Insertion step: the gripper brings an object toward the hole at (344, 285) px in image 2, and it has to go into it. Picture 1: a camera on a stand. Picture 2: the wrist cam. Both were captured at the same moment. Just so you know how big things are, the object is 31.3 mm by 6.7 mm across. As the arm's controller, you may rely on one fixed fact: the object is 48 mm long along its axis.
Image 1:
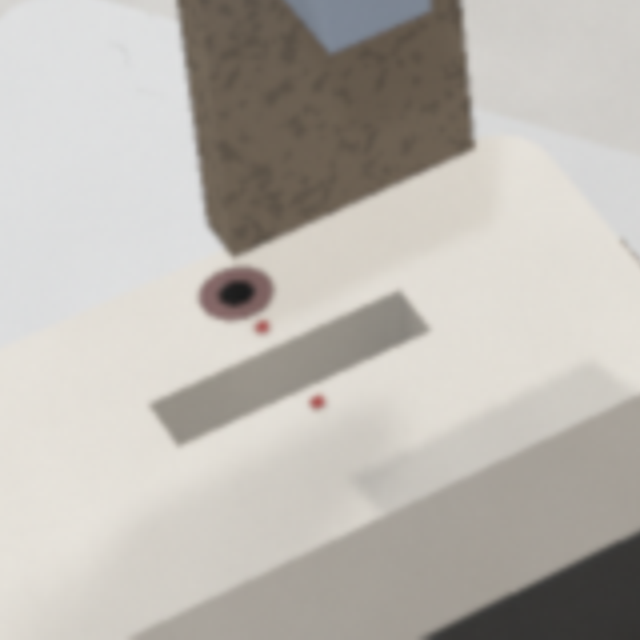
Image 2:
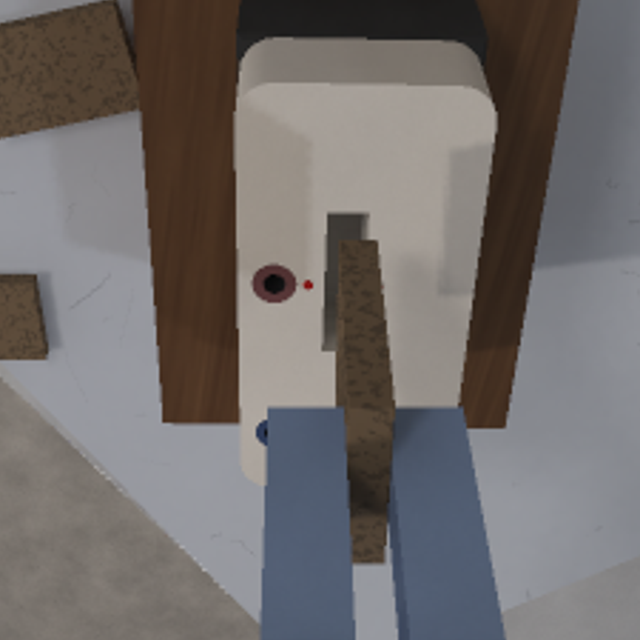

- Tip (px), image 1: [342, 188]
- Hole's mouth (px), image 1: [290, 367]
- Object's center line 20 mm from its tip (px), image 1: [327, 58]
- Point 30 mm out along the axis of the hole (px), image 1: [265, 181]
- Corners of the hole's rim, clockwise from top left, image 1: [147, 403], [399, 289], [432, 330], [178, 447]
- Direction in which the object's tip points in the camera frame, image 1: [-0.01, 0.82, 0.57]
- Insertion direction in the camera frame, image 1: [0.00, 0.82, 0.58]
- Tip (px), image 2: [355, 316]
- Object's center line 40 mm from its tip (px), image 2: [365, 456]
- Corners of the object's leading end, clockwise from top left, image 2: [339, 239], [377, 239], [370, 385], [335, 385]
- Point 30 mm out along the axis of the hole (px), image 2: [349, 371]
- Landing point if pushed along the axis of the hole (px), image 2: [350, 247]
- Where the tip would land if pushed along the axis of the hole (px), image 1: [361, 340]

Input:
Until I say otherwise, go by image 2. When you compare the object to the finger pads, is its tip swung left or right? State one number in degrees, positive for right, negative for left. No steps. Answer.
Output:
0

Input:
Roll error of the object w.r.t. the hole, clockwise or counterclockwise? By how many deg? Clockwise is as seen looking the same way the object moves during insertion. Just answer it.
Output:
Counterclockwise, 1°

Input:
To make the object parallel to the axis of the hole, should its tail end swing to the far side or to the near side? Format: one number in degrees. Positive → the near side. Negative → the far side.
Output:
-1

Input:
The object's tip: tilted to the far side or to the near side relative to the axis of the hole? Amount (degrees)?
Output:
Far side, 1°

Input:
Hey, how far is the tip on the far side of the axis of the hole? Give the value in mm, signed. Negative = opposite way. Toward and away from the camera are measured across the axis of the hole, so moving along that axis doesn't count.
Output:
-8.6

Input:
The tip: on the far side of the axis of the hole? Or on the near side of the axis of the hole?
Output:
Near side
